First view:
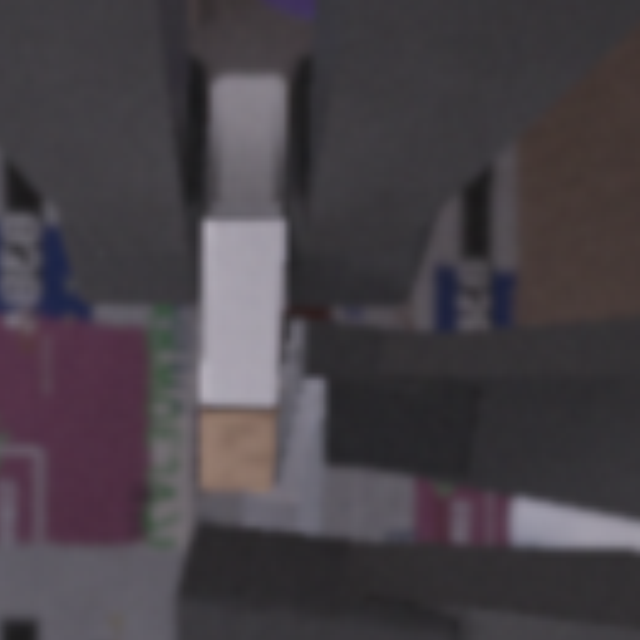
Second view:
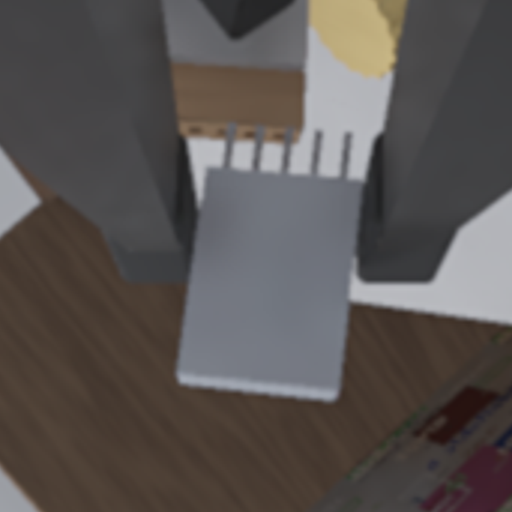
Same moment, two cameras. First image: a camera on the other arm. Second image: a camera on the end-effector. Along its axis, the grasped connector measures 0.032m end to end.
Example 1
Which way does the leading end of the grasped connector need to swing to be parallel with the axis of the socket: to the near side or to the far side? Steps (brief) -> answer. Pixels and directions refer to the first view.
Leading end at [287, 367]
10 mm back along its center line: [284, 469]
If it were straight, that would be at [282, 463]
The difference has a component of 5.6 px to the near side
At about 7.3 px/mm, that's 5.6 / 7.3 = 0.8 mm
Its back end leans asin(0.8 / 10) = 5° that way, so its leading end points to the far side
Final answer: near side
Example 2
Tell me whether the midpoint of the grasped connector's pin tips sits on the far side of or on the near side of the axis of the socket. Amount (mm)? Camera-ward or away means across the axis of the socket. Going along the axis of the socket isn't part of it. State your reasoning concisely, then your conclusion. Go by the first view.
The first view: leading end at [287, 367], socket at [239, 416]
The second view: leading end at [289, 129], socket at [223, 132]
Let g be the gap along the axis, d the offset away from the first view's camera, and s the offset to the right in the first view
s ≈ 3.6 mm
In the first view it looks -4.0 mm out along the axis: 0.8 g - 0.6 d + 0.01 s = -4.0
In the second view it looks 7.9 mm across the axis (right is positive): 1.0 d + 0.05 s = 7.9
Solving: g = 0.7 mm, d = 7.7 mm
Final answer: far side, 7.7 mm
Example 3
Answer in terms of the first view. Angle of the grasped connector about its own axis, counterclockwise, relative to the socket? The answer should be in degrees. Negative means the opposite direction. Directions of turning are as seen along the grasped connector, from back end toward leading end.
8
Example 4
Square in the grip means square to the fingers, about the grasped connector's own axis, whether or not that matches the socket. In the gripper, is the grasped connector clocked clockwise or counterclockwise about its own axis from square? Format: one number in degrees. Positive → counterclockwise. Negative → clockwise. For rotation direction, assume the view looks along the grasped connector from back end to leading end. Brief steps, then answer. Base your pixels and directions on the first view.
Across its leading end, its midline runs from [280, 366] to [293, 367]
Square in the fingers, that would run from [280, 366] to [293, 367]
So it's rolled about 0°
Final answer: 0
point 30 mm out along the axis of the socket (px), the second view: [210, 368]
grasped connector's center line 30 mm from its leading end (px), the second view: [259, 368]
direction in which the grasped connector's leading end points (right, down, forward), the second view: [0.14, -0.98, 0.16]
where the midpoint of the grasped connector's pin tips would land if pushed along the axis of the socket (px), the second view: [290, 123]
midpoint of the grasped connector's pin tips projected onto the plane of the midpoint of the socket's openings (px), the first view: [287, 359]
